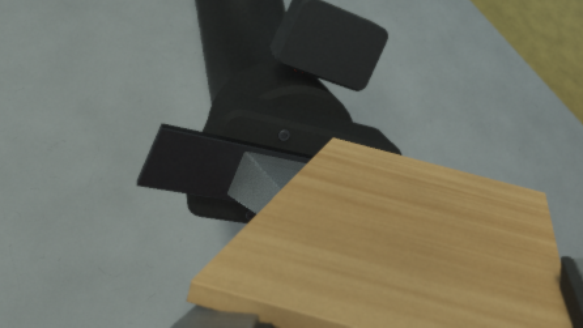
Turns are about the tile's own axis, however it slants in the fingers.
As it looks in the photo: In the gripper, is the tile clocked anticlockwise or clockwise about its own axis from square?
Clockwise
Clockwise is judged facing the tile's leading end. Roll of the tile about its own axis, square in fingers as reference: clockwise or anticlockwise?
Anticlockwise
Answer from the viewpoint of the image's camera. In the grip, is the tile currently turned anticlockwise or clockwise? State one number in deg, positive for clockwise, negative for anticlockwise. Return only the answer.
11
